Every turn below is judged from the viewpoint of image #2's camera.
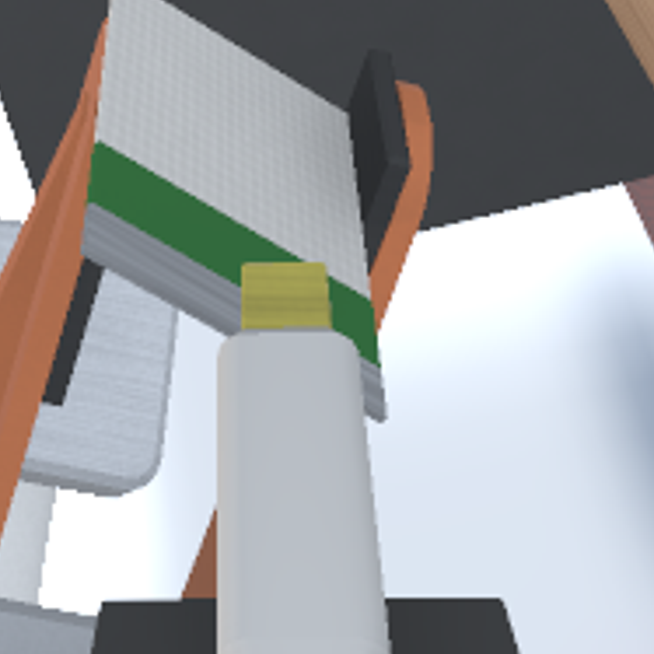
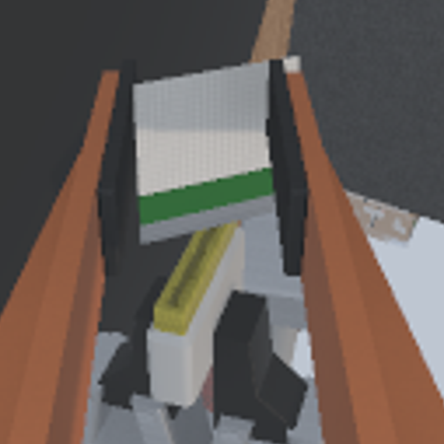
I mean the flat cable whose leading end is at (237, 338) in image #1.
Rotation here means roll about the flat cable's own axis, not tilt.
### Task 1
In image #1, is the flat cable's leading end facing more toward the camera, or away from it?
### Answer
toward
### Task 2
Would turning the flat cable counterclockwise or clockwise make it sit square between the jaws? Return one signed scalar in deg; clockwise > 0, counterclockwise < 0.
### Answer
22
